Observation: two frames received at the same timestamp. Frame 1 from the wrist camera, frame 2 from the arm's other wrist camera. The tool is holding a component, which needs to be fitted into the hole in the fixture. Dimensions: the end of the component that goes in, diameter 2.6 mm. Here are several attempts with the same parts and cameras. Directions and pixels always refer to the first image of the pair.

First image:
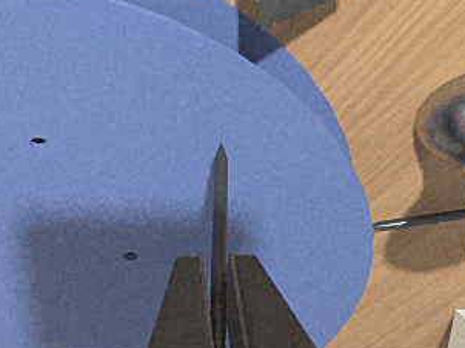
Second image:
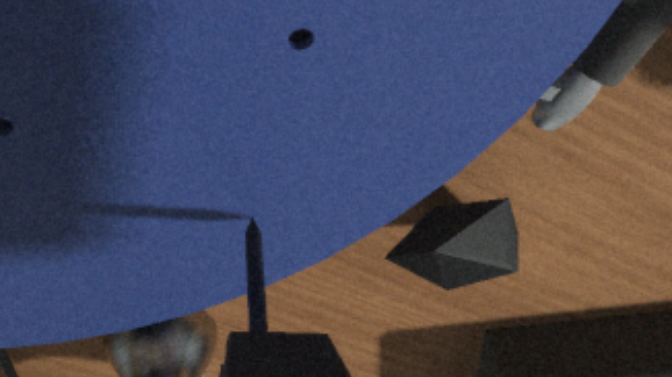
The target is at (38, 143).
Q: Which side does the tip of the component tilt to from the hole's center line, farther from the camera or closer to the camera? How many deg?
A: 5 deg closer

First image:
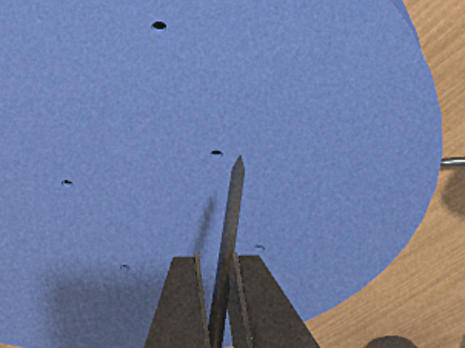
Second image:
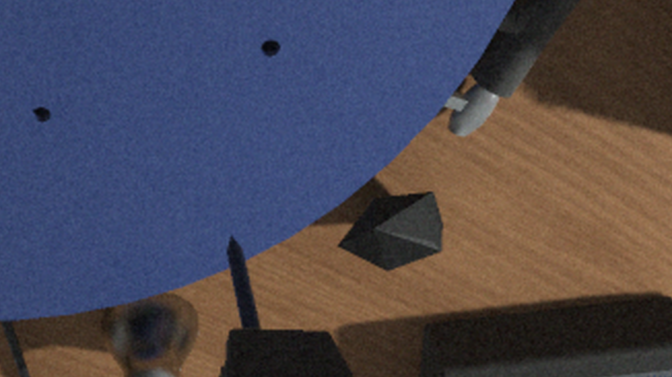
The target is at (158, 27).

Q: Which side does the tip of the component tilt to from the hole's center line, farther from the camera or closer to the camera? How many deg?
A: 1 deg farther

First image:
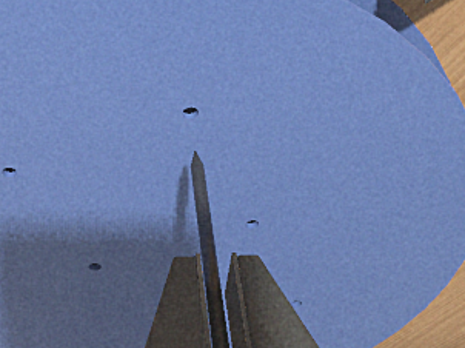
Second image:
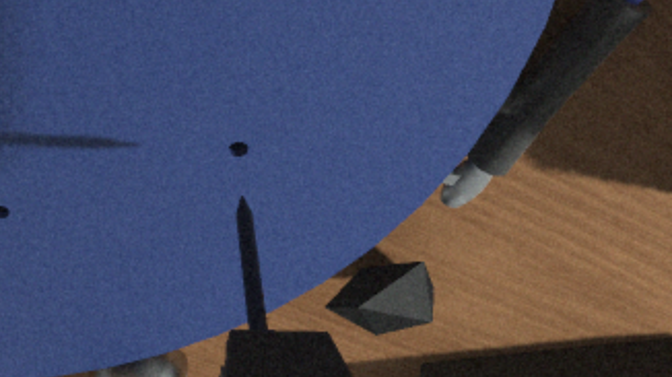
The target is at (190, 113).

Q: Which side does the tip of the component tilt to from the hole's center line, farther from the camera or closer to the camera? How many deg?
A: 0 deg

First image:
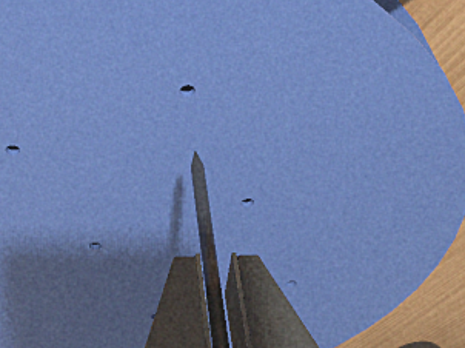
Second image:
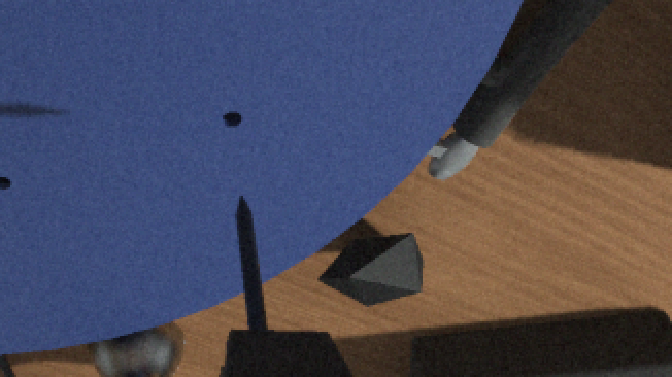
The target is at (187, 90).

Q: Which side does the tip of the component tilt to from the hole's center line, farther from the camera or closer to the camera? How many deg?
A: 0 deg

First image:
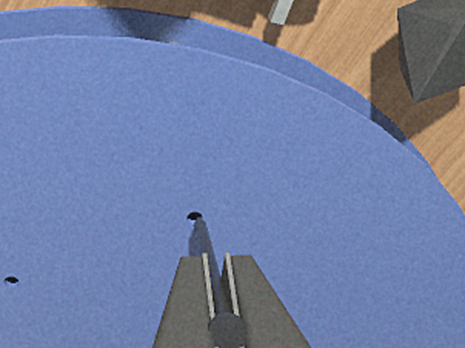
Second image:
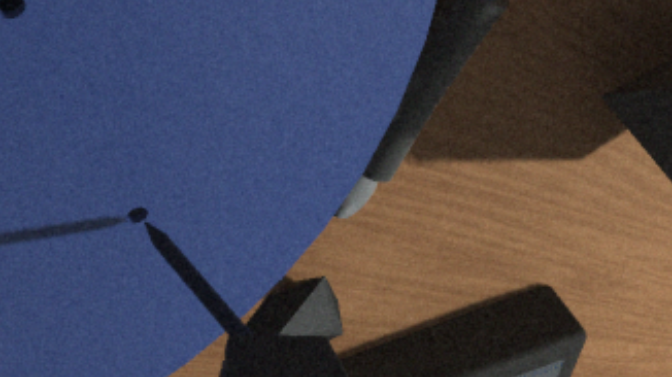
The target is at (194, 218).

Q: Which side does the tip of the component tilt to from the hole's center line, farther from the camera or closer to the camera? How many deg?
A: 17 deg farther
